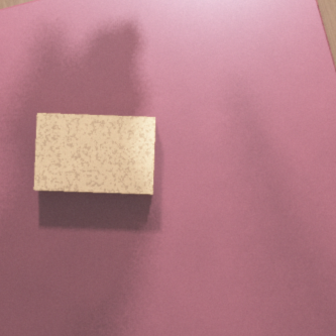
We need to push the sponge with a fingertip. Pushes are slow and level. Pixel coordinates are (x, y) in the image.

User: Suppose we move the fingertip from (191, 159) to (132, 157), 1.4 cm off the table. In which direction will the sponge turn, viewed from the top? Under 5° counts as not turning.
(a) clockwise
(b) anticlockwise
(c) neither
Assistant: c
